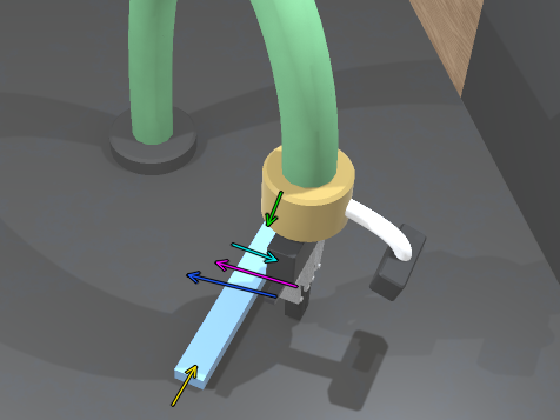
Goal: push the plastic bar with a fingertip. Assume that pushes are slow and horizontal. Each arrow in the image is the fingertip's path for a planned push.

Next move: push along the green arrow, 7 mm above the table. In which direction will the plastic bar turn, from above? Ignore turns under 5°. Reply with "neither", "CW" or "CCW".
neither
